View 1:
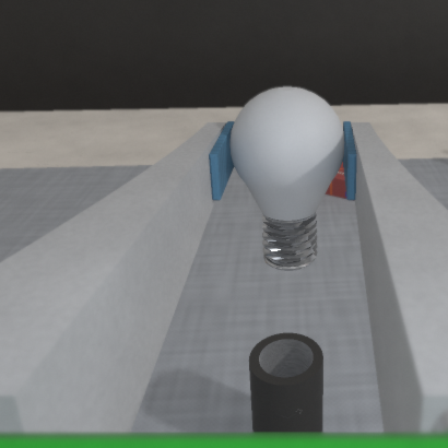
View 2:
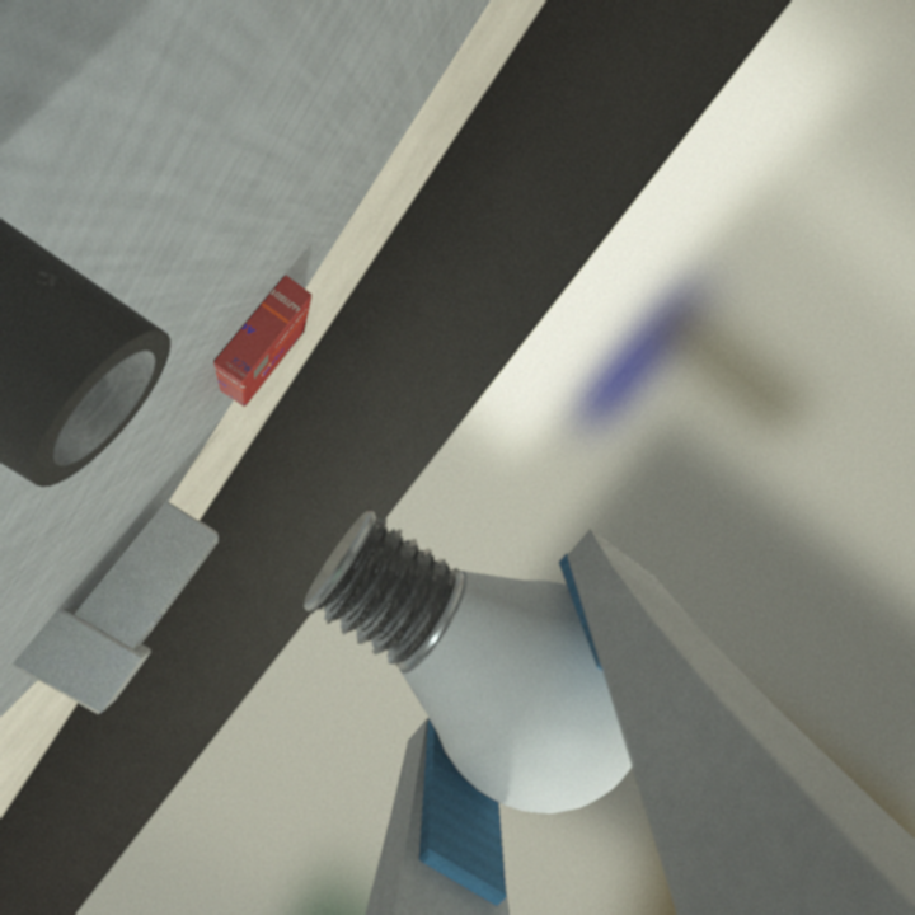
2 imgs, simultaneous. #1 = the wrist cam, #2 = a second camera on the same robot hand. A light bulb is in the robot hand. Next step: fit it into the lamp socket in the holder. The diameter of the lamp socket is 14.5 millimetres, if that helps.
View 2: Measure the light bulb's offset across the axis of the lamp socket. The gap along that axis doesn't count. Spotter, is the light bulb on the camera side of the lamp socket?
No

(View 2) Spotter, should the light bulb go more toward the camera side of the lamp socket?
Yes

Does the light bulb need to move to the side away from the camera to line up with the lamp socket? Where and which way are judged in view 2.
No
